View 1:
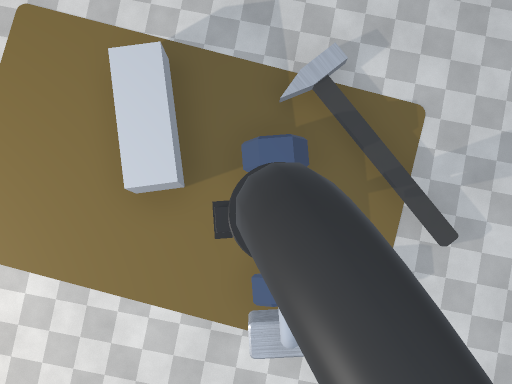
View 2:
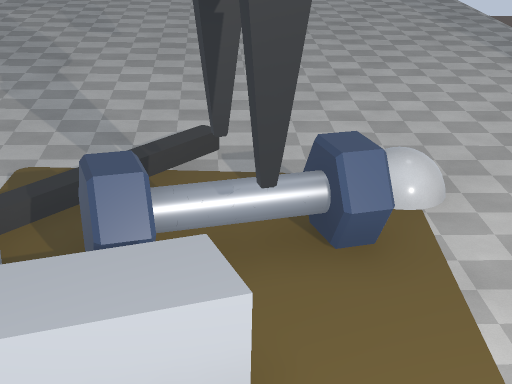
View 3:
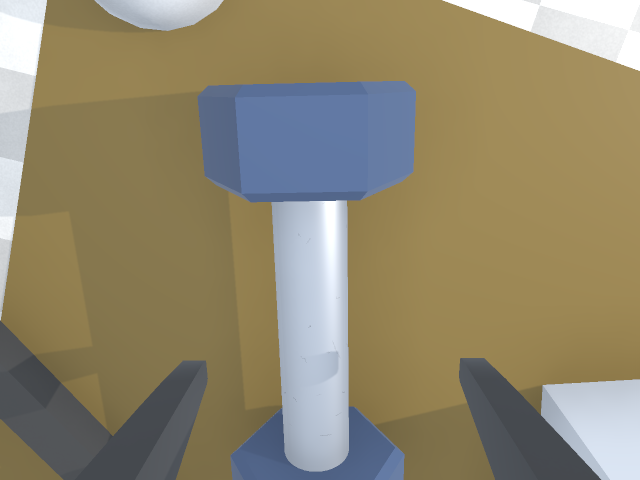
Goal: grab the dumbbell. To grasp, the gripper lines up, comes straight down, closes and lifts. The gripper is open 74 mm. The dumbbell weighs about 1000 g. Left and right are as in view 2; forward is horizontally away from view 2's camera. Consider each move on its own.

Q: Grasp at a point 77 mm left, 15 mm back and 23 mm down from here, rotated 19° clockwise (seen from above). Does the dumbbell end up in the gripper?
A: No

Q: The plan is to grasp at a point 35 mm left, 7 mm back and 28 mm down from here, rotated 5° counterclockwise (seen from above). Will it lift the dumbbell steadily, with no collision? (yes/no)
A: no

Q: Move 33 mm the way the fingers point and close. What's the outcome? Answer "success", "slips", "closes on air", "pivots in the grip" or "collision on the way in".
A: success
